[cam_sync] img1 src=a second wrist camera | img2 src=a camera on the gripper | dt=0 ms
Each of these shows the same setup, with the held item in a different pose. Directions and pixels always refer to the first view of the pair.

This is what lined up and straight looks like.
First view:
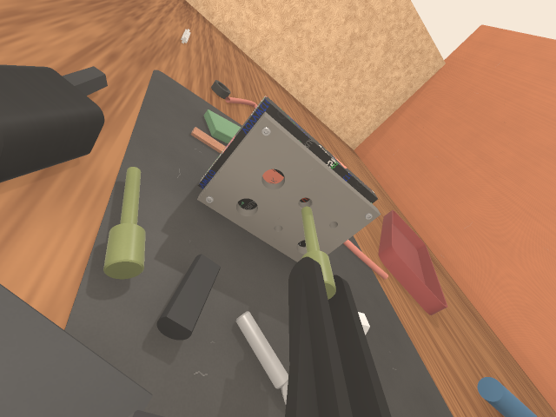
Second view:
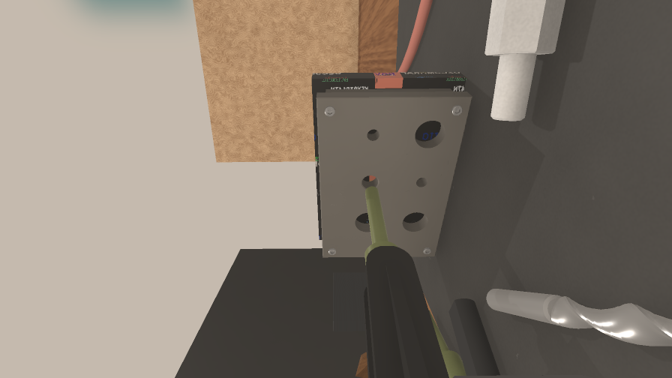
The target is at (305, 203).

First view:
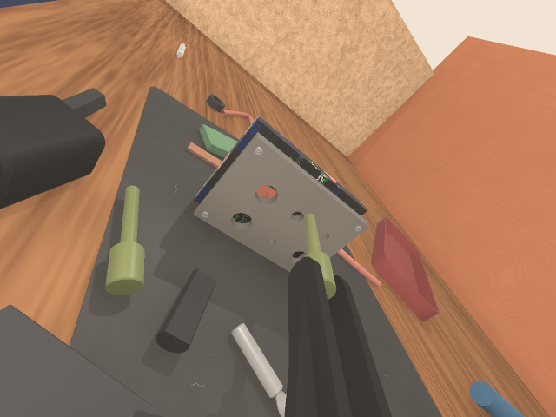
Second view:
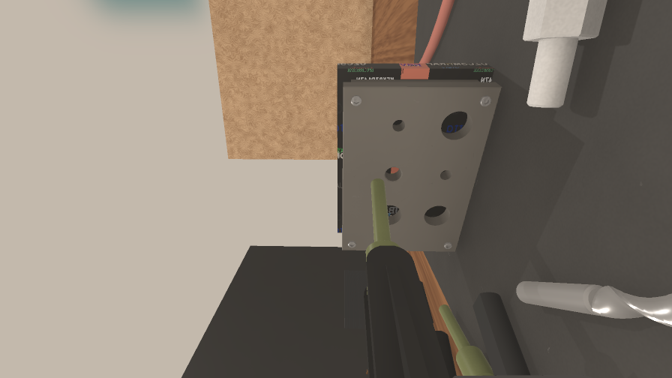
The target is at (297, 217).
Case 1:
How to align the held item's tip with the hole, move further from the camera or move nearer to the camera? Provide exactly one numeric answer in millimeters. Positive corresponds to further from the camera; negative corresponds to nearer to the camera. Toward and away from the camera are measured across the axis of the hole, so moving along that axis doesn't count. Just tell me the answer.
4

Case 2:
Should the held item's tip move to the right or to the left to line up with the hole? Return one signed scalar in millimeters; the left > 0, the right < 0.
7

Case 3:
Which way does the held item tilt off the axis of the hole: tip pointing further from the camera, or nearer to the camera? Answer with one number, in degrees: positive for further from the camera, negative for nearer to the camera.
5

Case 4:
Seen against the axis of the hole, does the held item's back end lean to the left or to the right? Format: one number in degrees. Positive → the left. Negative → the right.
2

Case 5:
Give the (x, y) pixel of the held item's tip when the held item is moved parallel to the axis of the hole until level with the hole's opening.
(307, 209)

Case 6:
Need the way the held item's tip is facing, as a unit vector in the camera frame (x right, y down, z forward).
[0.03, -0.48, 0.88]

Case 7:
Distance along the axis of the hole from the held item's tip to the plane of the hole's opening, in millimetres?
9 mm

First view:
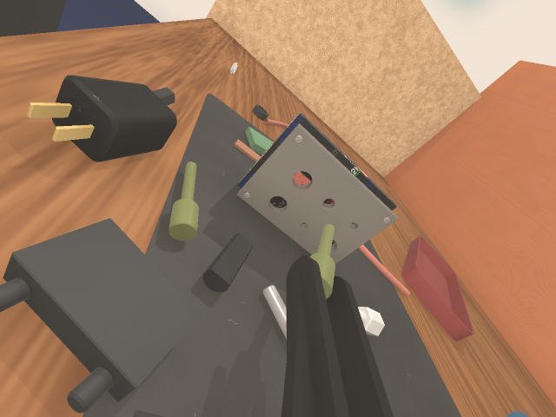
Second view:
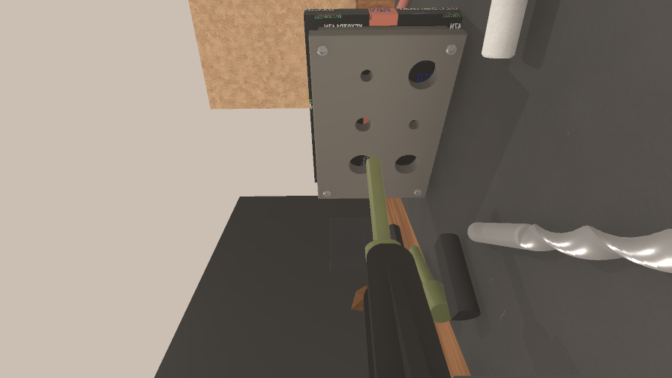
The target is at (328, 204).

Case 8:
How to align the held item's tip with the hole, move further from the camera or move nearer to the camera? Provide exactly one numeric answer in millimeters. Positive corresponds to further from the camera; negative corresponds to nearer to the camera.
-1

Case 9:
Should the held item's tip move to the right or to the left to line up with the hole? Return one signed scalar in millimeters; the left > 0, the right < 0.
-1

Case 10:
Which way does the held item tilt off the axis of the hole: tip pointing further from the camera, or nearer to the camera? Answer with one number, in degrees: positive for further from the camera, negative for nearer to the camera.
9

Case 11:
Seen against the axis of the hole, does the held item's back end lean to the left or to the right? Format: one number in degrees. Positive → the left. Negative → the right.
7

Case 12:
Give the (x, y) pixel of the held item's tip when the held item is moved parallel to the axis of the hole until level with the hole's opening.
(326, 205)

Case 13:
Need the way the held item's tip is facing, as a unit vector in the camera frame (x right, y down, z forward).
[0.27, -0.35, 0.90]

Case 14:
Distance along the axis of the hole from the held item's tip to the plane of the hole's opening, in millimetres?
29 mm

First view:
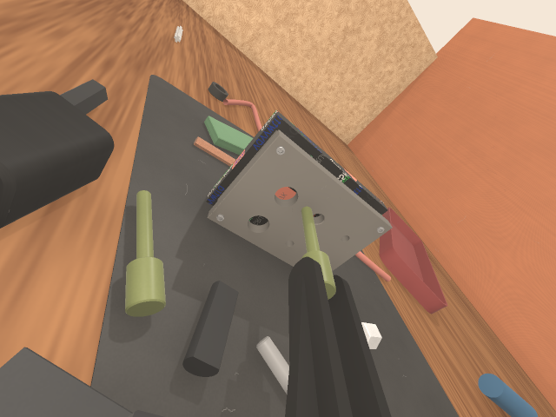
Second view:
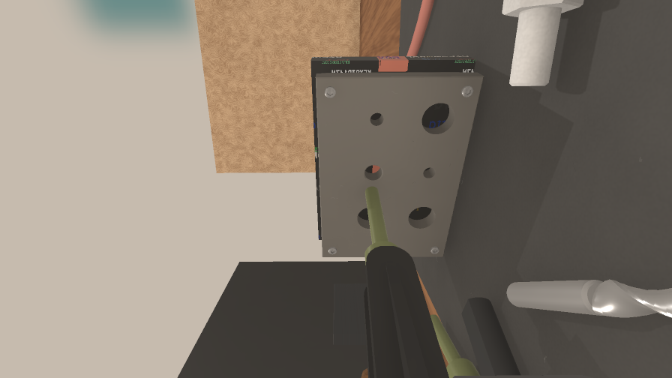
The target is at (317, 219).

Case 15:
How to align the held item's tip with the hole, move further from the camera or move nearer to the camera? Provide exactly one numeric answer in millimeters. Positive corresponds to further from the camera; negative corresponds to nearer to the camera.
8

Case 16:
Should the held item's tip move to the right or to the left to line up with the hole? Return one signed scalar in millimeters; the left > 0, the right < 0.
-5

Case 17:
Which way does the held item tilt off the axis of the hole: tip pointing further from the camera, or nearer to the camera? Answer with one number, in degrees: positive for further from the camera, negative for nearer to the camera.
2

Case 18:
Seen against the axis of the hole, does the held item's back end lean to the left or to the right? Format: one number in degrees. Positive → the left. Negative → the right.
2

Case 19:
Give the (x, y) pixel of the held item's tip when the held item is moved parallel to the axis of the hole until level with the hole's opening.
(306, 210)

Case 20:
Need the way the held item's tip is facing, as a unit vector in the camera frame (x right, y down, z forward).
[0.00, -0.56, 0.83]

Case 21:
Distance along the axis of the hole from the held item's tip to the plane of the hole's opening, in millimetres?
0 mm

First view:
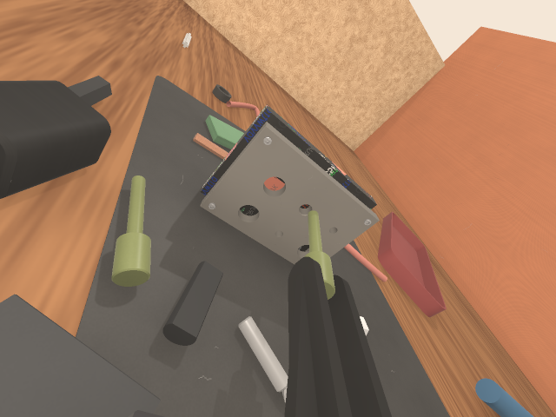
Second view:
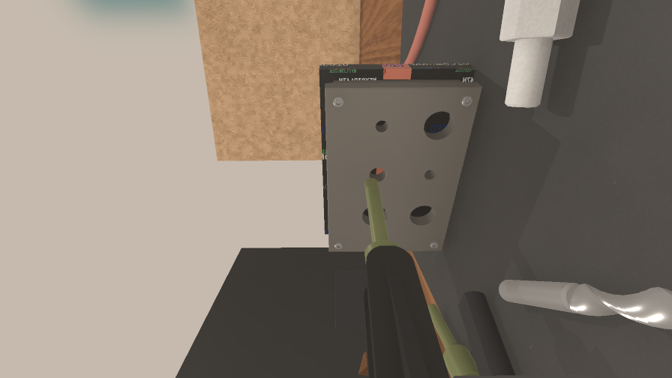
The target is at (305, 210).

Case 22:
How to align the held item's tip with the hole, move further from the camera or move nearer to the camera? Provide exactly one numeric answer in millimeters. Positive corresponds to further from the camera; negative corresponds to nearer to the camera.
2

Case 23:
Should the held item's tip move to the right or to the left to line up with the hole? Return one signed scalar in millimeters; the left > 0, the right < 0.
4

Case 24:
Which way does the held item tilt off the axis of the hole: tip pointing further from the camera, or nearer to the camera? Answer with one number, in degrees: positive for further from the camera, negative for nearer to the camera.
4

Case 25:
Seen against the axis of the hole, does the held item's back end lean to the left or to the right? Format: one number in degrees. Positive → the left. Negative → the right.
4

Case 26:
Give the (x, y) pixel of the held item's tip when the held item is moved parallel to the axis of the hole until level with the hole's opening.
(311, 206)

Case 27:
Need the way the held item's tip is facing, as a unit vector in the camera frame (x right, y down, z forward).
[0.07, -0.51, 0.85]

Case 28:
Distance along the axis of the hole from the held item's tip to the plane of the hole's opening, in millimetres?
9 mm

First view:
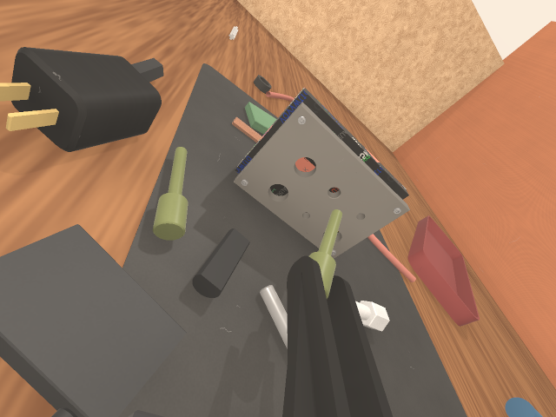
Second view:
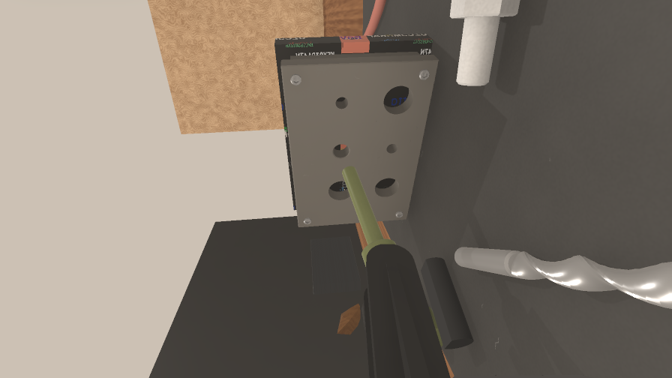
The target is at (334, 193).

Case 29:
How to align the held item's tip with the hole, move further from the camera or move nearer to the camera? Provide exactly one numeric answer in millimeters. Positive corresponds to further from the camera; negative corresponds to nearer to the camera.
-3

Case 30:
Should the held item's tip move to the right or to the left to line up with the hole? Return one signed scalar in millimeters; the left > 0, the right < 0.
1

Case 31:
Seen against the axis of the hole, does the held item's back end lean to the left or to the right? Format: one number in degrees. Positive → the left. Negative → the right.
12

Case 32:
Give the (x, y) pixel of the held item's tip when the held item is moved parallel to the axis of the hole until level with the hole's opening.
(335, 196)

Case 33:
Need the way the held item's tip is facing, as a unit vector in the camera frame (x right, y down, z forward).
[0.35, -0.54, 0.77]

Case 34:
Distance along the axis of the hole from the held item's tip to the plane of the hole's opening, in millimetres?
19 mm
